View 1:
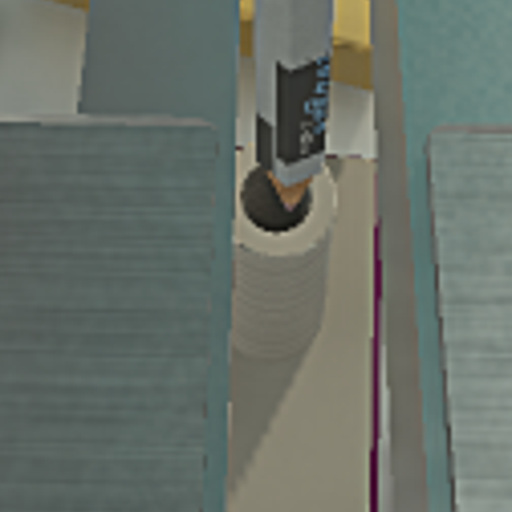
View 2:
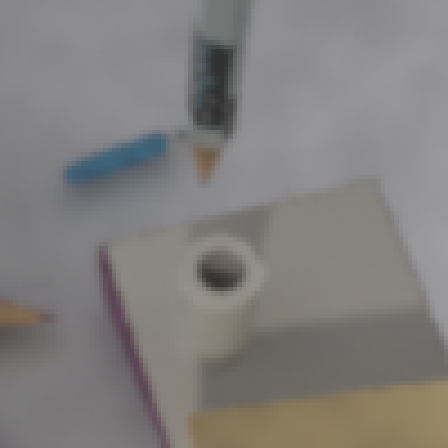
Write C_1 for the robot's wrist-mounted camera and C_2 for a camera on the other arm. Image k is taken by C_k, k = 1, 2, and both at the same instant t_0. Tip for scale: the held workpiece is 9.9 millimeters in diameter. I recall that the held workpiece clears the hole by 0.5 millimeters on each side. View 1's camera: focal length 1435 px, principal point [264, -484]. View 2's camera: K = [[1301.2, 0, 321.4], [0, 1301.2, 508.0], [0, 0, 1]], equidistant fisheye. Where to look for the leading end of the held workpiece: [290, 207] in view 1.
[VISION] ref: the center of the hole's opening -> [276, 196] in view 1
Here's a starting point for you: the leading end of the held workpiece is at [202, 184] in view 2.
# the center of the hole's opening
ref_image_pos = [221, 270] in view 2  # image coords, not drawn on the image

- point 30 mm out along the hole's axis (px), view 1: [282, 92]
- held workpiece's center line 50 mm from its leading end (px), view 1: [295, 27]
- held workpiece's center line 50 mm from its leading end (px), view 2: [221, 25]
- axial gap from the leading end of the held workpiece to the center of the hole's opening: 20 mm
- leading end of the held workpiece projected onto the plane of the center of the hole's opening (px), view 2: [196, 230]
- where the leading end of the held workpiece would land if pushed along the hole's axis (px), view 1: [285, 272]
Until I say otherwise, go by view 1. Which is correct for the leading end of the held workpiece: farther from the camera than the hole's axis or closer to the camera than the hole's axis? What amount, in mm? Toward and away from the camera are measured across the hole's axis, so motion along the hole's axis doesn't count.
closer, 11 mm
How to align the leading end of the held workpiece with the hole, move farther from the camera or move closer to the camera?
farther
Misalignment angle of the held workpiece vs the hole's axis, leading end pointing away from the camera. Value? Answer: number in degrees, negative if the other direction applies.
3.8
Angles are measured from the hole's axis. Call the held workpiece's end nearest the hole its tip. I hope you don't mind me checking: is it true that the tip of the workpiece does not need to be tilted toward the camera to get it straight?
No
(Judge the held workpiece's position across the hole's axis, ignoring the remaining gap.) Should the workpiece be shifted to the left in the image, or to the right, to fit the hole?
It should be shifted to the left.
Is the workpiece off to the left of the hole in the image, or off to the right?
It's off to the right.
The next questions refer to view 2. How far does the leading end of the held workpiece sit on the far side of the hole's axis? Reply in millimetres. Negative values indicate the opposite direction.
9
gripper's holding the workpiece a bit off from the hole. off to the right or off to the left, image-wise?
to the left
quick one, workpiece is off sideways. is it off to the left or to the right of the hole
to the left
